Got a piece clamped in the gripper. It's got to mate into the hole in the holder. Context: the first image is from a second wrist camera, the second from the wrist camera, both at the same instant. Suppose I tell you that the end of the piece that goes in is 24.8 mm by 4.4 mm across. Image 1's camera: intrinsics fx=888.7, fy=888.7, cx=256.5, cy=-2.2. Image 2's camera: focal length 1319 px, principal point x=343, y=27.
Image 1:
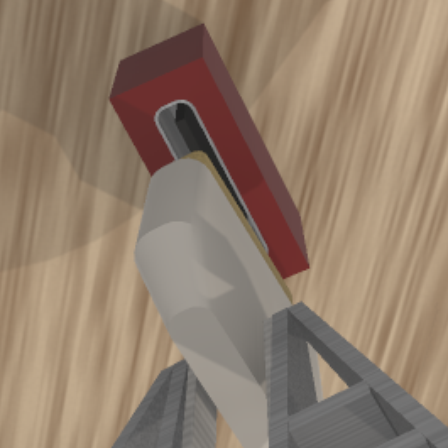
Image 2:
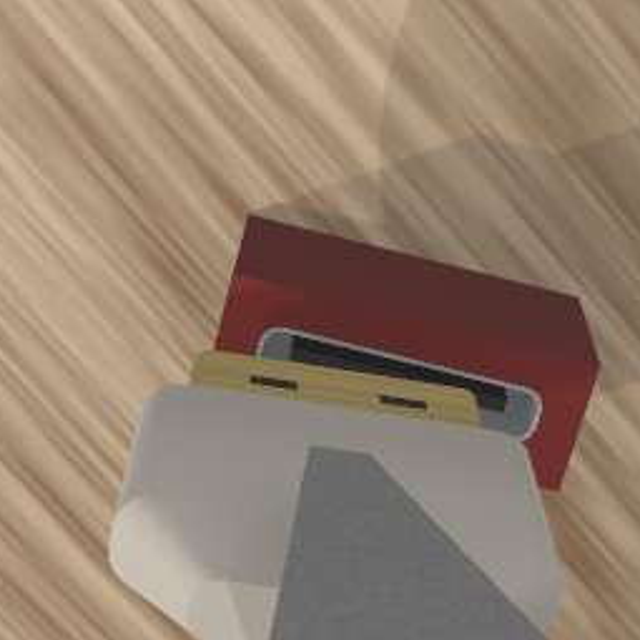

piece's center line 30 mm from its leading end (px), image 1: x=233, y=388
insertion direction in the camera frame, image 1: [-0.05, -0.28, 0.96]

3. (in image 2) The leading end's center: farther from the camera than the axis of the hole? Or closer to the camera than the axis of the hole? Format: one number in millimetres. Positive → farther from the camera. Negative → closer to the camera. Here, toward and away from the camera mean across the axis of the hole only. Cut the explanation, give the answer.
-0.8

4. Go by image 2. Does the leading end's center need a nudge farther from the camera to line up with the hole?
yes

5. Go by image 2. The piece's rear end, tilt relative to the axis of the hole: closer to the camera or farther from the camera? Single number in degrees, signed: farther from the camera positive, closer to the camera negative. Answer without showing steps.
+0.2

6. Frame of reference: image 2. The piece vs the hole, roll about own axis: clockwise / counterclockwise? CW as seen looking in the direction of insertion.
counterclockwise

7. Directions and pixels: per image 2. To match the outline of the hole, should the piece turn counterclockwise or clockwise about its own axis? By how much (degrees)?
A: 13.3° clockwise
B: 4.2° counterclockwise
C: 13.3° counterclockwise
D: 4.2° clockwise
D
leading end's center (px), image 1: x=235, y=232
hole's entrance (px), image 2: x=398, y=384
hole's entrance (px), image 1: x=212, y=186
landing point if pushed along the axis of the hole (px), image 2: x=334, y=373
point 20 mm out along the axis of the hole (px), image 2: x=401, y=519
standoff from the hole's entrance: 2.9 mm
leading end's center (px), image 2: x=333, y=390
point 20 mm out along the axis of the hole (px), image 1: x=212, y=276
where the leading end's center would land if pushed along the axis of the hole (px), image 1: x=234, y=220
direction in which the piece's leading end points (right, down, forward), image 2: [-0.02, -0.24, 0.97]
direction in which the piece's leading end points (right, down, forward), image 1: [-0.02, -0.24, 0.97]
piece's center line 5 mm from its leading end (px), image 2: x=334, y=421

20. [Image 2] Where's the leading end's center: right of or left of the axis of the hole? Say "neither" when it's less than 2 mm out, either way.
left
